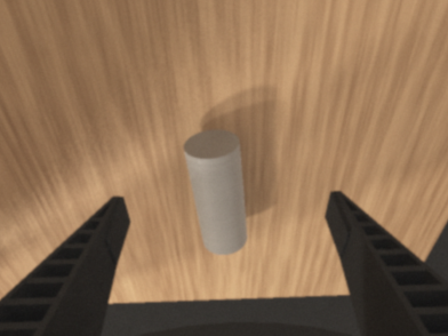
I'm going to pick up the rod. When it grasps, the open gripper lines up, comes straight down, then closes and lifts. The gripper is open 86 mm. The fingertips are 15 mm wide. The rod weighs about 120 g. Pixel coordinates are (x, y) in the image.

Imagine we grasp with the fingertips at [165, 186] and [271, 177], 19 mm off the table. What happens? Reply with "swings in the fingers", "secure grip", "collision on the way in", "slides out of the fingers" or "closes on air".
secure grip
